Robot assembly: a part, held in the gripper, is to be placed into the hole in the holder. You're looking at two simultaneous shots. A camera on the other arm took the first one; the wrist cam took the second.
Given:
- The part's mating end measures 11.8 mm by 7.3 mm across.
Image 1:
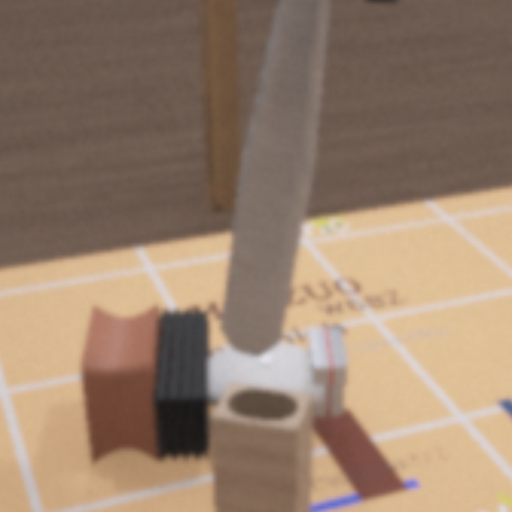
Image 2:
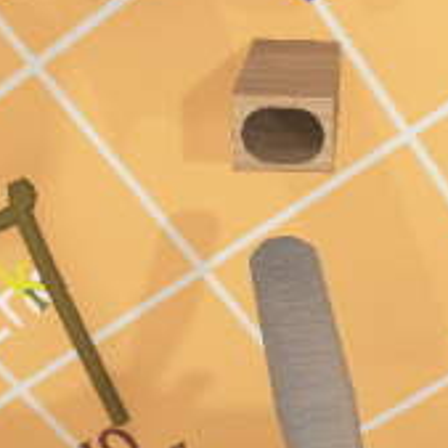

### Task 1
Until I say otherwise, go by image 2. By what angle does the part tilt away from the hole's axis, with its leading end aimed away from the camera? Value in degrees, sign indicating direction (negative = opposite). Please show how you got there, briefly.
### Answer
Leading end at [280, 247]
30 mm back along its center line: [305, 356]
If it were straight, that would be at [266, 327]
The difference has a component of 24.8 px farther from the camera
At about 5.89 px/mm, that's 24.8 / 5.89 = 4.2 mm
Its tail end leans asin(4.2 / 30) = 8° that way, so its leading end points closer to the camera
So: -8
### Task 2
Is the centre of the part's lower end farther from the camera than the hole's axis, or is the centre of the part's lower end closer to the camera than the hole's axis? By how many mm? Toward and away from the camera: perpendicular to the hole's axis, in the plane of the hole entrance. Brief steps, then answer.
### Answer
Image 2: leading end at [280, 247], hole at [282, 135]
Image 1: leading end at [248, 346], hole at [262, 404]
Let g be the gap along the axis, d the offset away from image 2's camera, and s the offset to the right in image 2
s ≈ 3.5 mm
In image 2 it looks 18.3 mm out along the axis: 0.31 g + 0.95 d - 0.02 s = 18.3
In image 1 it looks 11.0 mm out along the axis: 0.82 g - 0.51 d - 0.27 s = 11.0
Solving: g = 22.1 mm, d = 12.1 mm
So: 12.1 mm farther
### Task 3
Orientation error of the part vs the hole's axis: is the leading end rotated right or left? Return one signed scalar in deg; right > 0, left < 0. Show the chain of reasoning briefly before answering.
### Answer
Leading end at [280, 247]
30 mm back along its center line: [305, 356]
If it were straight, that would be at [266, 327]
The difference has a component of 44.4 px right
At about 6.7 px/mm, that's 44.4 / 6.7 = 6.6 mm
Its tail end leans asin(6.6 / 30) = 13° that way, so its leading end points left
So: -13
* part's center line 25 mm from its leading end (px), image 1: [264, 245]
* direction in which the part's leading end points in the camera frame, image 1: [-0.16, 0.69, 0.71]
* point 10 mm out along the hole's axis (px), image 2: [278, 153]
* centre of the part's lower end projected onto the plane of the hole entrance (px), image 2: [289, 200]
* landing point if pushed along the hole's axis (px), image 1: [250, 440]
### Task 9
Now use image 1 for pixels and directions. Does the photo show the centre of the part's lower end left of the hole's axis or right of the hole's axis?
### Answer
left
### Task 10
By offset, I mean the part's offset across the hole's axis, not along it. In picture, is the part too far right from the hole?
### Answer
No
